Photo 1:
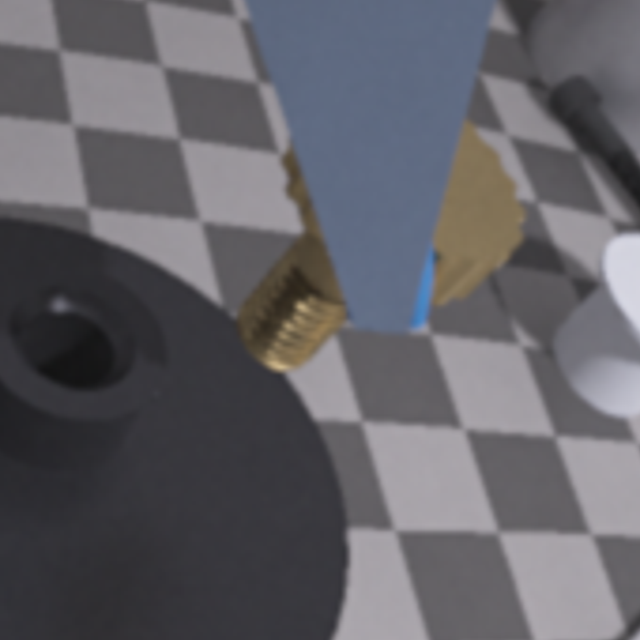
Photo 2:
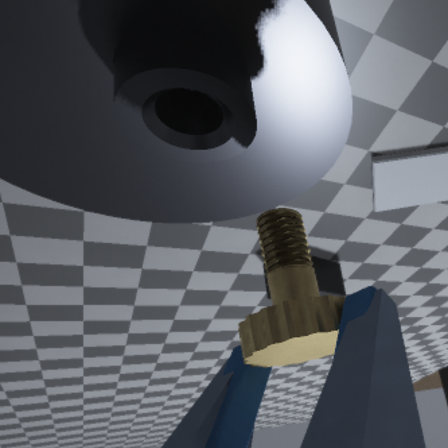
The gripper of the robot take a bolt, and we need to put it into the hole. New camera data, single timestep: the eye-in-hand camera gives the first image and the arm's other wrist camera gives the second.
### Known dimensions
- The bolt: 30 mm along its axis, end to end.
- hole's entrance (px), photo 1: x=73, y=337
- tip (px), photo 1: x=272, y=336
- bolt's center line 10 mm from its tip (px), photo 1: x=318, y=283
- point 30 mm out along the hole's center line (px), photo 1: x=166, y=155
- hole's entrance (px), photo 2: x=190, y=121
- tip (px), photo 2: x=279, y=218
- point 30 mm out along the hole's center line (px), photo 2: x=203, y=261
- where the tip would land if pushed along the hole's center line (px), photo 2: x=271, y=169
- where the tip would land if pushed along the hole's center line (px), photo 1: x=226, y=404
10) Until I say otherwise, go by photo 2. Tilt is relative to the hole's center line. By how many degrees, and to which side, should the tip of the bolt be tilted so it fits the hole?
3° to the right
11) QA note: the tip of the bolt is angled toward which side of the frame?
Left
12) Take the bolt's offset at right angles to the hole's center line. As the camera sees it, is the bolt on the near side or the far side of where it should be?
the far side
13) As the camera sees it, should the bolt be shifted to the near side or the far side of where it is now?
the near side
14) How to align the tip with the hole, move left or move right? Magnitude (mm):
left, 14.2 mm
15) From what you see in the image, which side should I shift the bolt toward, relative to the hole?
The left
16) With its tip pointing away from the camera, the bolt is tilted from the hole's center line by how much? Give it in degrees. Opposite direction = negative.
-4
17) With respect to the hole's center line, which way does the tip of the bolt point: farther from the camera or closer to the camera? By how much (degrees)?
closer, 4°
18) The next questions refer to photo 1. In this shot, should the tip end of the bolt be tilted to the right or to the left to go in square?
It should be tilted to the right.
